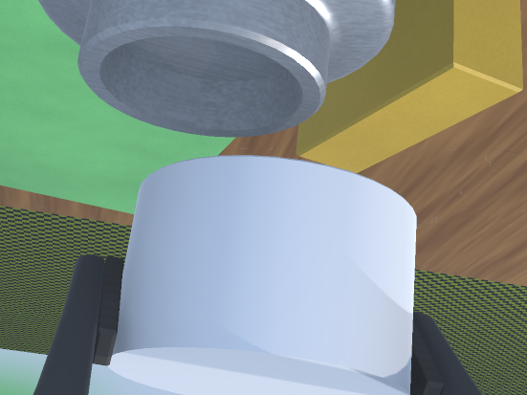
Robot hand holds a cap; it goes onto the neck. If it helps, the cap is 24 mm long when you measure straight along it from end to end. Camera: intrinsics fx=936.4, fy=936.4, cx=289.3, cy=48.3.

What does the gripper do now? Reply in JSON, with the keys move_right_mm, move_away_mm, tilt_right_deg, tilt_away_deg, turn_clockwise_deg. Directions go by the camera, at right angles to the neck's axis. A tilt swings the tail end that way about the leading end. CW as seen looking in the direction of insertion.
{"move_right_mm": -13.0, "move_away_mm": -9.4, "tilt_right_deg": 1, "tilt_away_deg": 0, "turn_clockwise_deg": 0}
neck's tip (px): (201, 87)
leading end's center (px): (277, 209)
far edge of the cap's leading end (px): (266, 250)
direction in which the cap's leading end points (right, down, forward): [0.10, -0.87, 0.49]
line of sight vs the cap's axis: 71°
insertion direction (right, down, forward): [0.09, -0.87, 0.49]
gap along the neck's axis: 13 mm
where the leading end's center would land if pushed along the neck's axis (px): (285, 125)
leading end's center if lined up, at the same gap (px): (187, 175)
